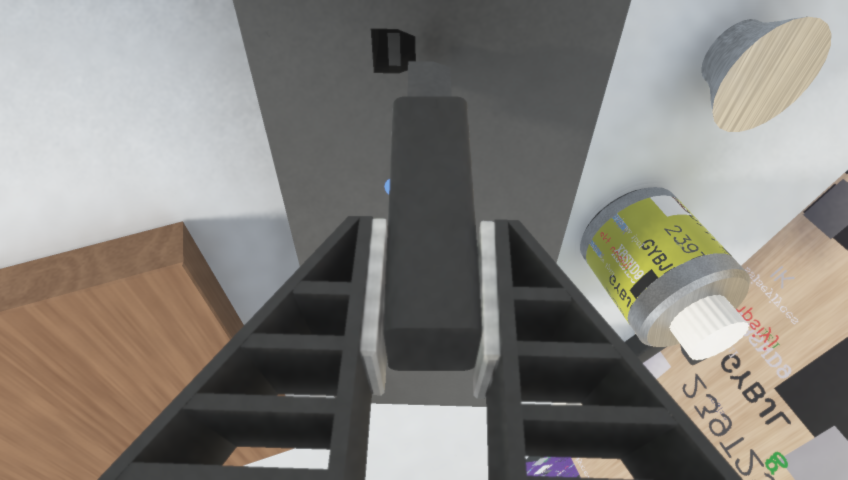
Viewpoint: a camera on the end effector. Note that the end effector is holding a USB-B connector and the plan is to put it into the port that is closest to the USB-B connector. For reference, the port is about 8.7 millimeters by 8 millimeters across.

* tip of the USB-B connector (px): (429, 79)
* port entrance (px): (393, 51)
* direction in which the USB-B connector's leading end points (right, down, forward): [0.00, -0.83, 0.56]
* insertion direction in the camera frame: [0.03, -0.73, 0.68]
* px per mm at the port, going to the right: 5.4

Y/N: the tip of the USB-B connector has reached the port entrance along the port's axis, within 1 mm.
no
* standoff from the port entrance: 5.9 mm
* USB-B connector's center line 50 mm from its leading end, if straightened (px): (418, 305)
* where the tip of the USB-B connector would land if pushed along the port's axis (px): (429, 62)

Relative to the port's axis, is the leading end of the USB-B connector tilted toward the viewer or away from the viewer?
toward

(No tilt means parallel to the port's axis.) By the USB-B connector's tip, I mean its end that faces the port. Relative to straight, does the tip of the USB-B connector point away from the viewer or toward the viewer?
toward

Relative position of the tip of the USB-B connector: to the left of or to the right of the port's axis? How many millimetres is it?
right, 6.8 mm

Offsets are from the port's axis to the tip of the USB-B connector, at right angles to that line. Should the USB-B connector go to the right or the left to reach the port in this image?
The left

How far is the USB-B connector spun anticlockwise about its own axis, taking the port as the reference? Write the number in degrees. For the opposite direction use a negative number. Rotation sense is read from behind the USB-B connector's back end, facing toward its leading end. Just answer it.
0

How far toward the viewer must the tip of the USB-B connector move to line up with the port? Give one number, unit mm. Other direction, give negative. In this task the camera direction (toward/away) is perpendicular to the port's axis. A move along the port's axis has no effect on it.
1.4

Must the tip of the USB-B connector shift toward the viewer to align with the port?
yes

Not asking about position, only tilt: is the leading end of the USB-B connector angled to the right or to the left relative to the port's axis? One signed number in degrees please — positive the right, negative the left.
-3

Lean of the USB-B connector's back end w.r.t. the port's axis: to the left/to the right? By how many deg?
right, 3 deg
